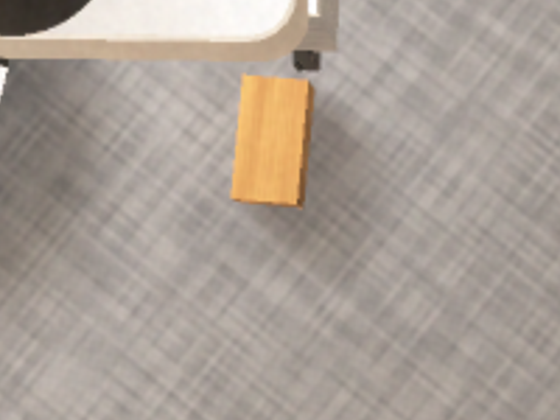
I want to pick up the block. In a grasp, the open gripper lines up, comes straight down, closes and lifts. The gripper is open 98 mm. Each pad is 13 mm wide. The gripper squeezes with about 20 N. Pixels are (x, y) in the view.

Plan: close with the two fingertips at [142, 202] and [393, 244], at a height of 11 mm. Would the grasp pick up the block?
No
